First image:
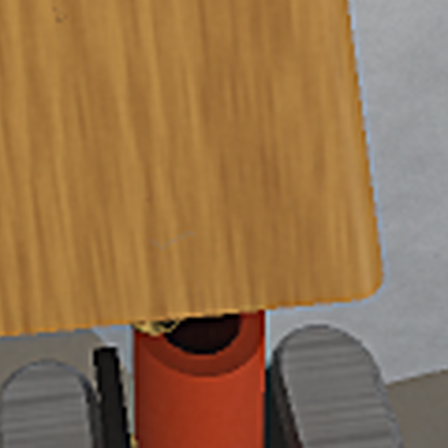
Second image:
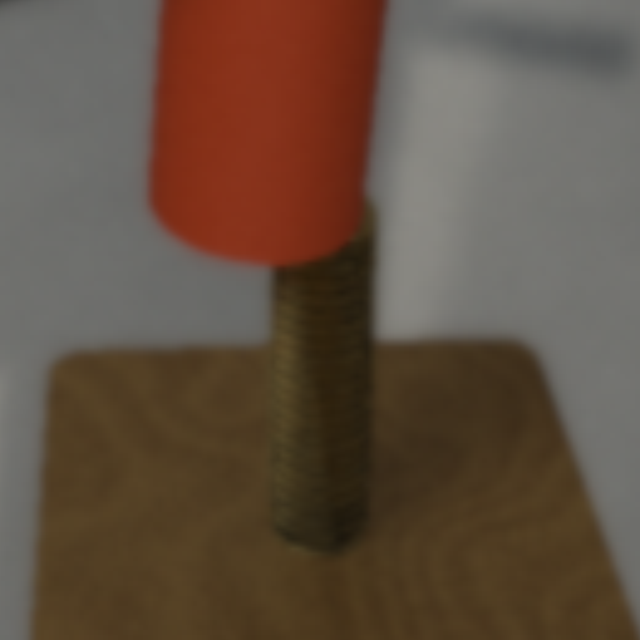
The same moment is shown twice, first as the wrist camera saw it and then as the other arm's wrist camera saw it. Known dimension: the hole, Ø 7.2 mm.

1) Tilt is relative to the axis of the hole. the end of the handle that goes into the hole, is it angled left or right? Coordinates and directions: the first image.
right
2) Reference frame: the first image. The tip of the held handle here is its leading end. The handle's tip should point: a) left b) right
a
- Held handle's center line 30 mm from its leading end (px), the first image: (120, 44)
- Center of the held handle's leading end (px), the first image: (152, 304)
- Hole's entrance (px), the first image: (198, 312)
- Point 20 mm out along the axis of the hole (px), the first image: (197, 139)
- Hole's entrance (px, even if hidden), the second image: (255, 198)
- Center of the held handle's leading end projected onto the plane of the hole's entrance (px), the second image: (326, 196)
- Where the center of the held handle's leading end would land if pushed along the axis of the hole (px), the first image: (153, 310)
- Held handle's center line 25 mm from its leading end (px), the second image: (317, 580)
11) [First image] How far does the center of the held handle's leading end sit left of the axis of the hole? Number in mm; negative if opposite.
+4
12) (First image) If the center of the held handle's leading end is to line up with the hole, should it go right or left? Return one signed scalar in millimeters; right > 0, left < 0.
+4
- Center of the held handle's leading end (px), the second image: (324, 208)
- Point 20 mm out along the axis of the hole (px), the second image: (227, 496)
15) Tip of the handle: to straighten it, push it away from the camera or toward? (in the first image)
Toward
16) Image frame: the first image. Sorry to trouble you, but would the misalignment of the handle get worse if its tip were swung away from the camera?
Yes
